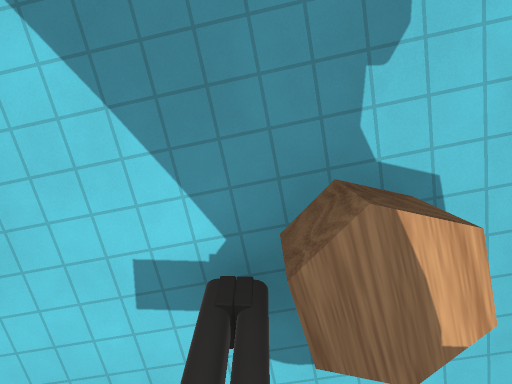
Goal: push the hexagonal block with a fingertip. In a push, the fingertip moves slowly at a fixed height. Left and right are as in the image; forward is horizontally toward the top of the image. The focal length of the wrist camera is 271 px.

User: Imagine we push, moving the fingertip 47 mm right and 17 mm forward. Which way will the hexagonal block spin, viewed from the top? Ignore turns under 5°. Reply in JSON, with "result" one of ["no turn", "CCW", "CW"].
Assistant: {"result": "no turn"}
